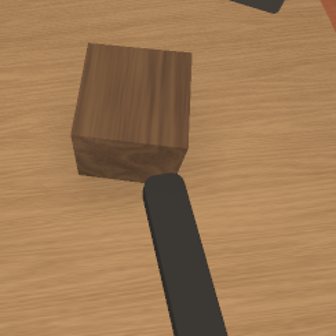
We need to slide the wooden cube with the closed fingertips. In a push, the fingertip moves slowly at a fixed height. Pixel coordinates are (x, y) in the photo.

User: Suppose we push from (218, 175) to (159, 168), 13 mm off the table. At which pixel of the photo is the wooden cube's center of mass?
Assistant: (131, 117)

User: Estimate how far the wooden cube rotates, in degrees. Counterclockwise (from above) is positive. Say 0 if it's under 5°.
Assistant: -20
